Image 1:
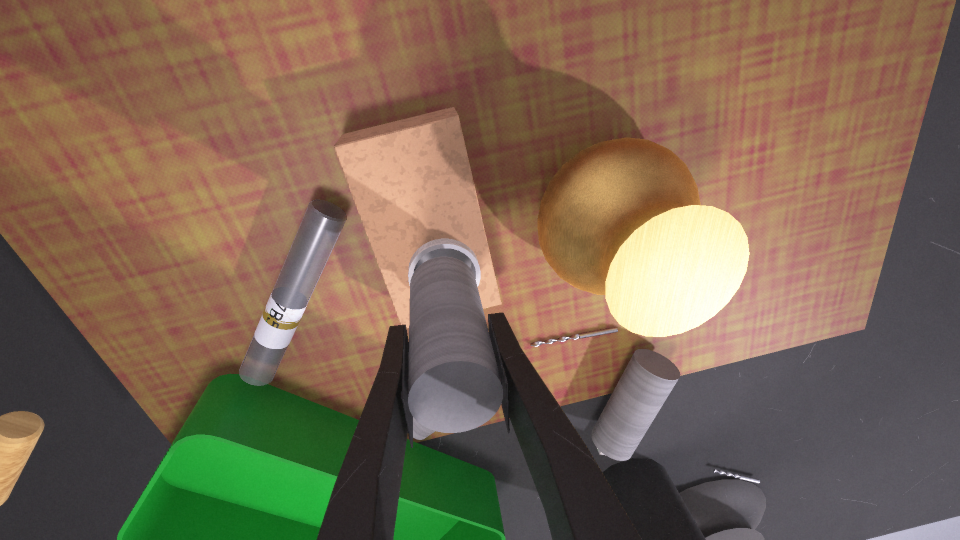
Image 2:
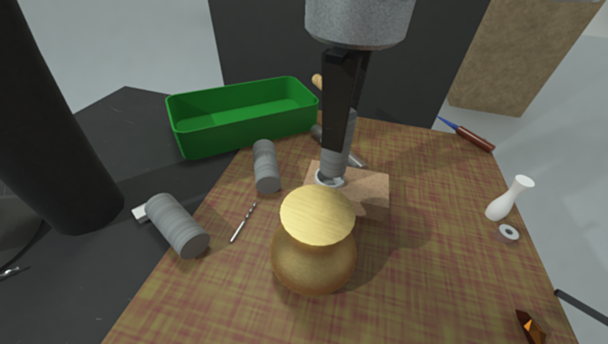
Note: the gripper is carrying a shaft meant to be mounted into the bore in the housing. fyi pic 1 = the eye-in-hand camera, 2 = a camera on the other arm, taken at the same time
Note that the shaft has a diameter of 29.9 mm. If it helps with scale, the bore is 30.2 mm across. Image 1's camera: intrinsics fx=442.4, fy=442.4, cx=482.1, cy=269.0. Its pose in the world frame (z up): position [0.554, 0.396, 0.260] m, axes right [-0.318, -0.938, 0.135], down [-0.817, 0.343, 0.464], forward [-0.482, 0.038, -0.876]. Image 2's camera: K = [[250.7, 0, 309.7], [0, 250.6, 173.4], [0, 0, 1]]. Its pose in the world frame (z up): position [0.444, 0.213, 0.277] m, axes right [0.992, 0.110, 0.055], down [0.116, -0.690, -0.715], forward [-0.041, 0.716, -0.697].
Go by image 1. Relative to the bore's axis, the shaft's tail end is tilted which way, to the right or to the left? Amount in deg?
0°
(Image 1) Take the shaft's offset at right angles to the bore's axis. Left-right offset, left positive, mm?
1.2 mm
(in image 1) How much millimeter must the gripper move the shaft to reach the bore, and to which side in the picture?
1.2 mm to the right
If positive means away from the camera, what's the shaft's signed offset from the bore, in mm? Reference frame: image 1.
-1.4 mm
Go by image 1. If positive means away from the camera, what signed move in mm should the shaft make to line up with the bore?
+1.4 mm
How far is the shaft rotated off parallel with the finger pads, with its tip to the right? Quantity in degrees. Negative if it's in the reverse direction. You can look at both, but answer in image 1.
0
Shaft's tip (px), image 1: (443, 286)
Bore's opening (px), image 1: (444, 276)
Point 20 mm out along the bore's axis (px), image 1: (447, 298)
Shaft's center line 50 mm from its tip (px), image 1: (451, 355)
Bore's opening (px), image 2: (330, 175)
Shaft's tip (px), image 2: (332, 168)
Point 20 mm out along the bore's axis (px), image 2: (331, 163)
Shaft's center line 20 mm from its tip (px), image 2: (334, 155)
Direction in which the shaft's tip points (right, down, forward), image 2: [-0.05, 0.71, 0.70]
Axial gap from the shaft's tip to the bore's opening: 11.0 mm
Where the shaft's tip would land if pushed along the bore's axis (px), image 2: (331, 175)
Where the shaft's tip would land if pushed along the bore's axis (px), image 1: (442, 274)
